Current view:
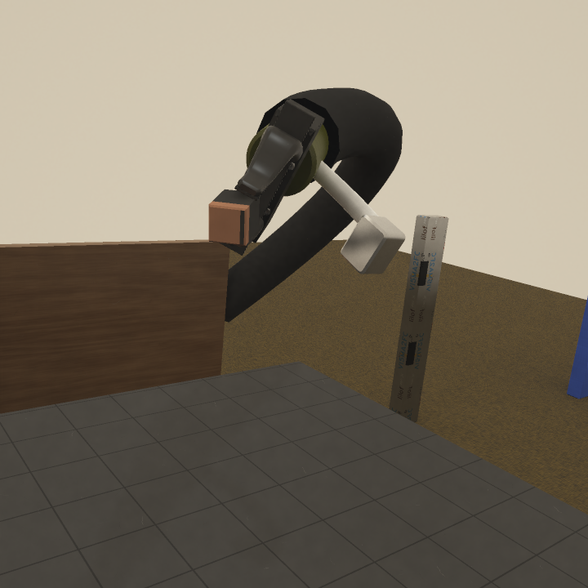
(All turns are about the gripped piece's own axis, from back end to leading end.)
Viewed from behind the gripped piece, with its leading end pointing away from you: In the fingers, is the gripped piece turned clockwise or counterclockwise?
clockwise
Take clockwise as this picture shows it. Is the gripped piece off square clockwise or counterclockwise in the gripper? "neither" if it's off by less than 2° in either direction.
counterclockwise
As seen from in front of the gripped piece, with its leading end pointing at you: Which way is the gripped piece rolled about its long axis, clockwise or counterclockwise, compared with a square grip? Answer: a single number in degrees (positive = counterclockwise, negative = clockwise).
24
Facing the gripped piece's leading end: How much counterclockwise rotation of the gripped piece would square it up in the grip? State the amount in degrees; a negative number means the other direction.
-24
